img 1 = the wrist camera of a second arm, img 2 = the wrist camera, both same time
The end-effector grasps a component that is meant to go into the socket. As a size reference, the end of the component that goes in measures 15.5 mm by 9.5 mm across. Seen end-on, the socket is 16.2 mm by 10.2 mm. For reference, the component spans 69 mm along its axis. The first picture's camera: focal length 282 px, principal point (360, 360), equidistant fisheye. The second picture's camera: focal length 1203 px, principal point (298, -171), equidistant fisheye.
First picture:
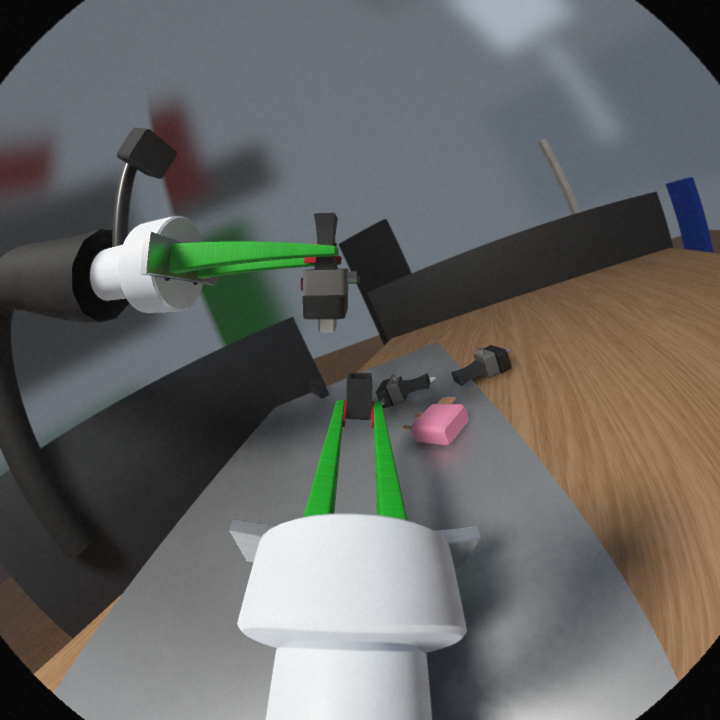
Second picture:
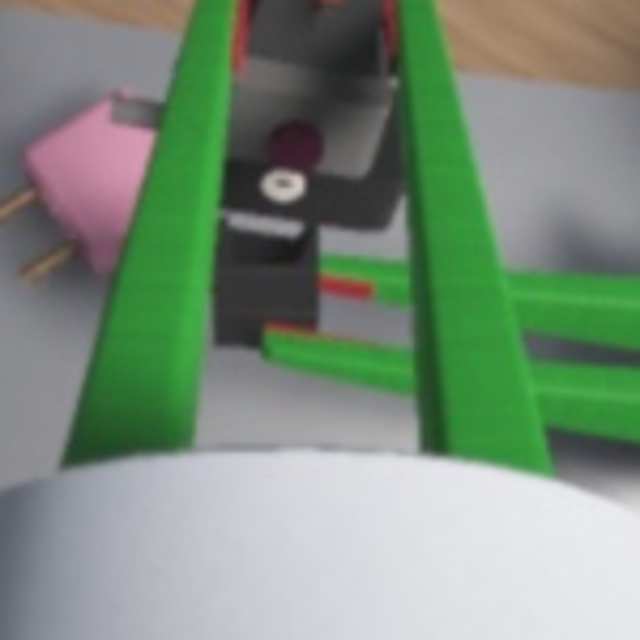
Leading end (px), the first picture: (327, 329)
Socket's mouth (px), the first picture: (359, 376)
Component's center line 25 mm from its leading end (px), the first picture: (326, 288)
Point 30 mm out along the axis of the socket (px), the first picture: (361, 327)
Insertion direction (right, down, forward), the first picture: [-0.03, 0.99, 0.16]
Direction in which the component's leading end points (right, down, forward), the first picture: [-0.01, 0.94, 0.35]
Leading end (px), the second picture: (264, 212)
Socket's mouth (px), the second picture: (266, 242)
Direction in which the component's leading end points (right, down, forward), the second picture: [-0.20, 0.87, 0.45]
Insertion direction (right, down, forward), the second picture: [-0.01, 0.90, 0.44]
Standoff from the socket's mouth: 0.0284 m
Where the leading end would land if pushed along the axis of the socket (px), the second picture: (266, 321)
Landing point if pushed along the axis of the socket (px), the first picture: (327, 375)
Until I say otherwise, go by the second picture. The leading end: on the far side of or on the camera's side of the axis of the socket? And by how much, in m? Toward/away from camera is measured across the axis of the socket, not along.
0.0204 m to the camera's side
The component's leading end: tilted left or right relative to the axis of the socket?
Left
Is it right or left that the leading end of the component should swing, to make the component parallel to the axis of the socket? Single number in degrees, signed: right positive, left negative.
11
